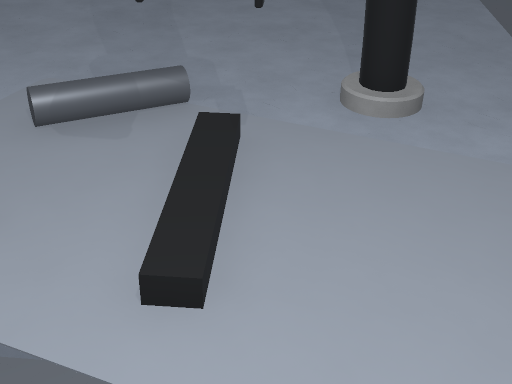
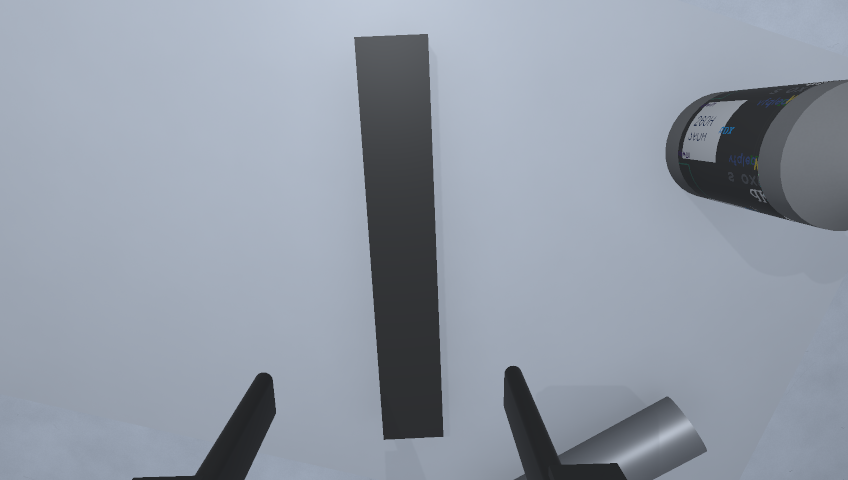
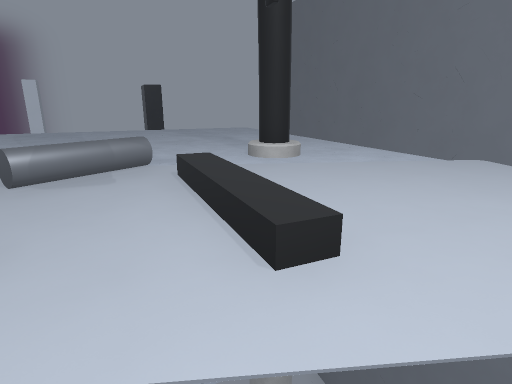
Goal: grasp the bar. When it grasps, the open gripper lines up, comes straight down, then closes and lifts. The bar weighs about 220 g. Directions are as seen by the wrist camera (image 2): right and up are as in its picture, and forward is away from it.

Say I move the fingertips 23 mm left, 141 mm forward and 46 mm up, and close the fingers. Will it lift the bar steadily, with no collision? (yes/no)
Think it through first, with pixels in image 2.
Open fingertips: [309, 247] and [430, 245]
Their height above the table: 10 mm
Way in: a finger hits the bar at [434, 263].
Answer: no

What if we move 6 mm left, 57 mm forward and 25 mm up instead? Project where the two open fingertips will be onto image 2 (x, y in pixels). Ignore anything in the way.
[300, 299] and [469, 295]
